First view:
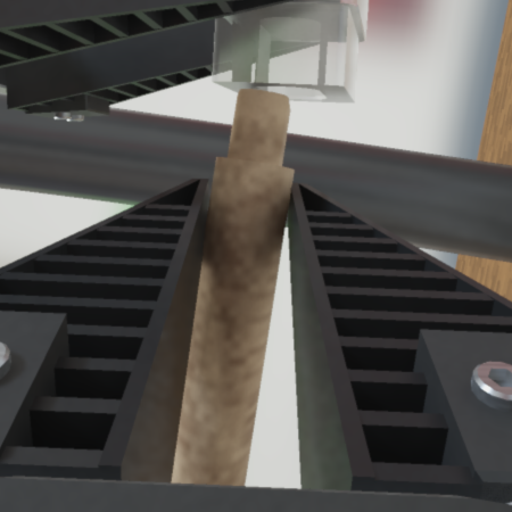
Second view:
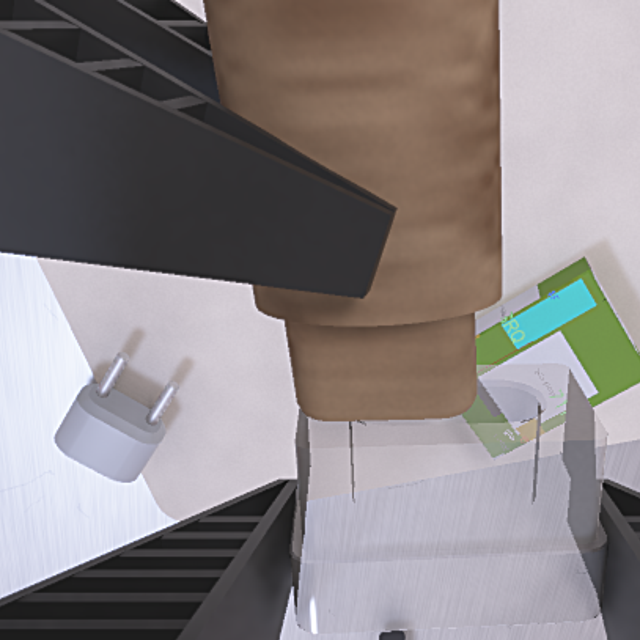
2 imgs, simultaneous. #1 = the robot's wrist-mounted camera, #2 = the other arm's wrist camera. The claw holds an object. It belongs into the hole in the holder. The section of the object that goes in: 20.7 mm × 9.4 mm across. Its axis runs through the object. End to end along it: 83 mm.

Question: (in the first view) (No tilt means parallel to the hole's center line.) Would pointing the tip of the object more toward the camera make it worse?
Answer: No
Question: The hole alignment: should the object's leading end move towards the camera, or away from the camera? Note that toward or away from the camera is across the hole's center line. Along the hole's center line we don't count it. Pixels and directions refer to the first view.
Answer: Away
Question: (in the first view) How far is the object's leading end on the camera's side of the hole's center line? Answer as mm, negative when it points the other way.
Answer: 6.2
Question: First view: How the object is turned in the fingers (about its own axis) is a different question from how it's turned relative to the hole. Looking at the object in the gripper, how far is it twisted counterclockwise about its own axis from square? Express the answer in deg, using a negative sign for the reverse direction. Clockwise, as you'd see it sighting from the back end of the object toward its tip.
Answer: 5
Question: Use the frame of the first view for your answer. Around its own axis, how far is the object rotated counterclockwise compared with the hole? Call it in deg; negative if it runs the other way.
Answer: -7
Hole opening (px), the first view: (290, 93)
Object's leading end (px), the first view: (266, 98)
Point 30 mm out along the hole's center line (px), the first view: (281, 243)
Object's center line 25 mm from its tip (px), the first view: (245, 228)
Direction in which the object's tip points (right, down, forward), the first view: [0.16, -0.99, 0.02]
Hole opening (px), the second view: (445, 401)
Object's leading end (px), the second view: (387, 400)
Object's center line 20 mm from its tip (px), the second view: (372, 230)
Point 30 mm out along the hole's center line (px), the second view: (448, 137)
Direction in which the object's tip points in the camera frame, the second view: [0.05, 0.84, 0.54]
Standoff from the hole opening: 1.8 mm
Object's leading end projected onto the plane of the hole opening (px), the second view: (388, 414)
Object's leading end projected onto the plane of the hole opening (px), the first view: (266, 89)
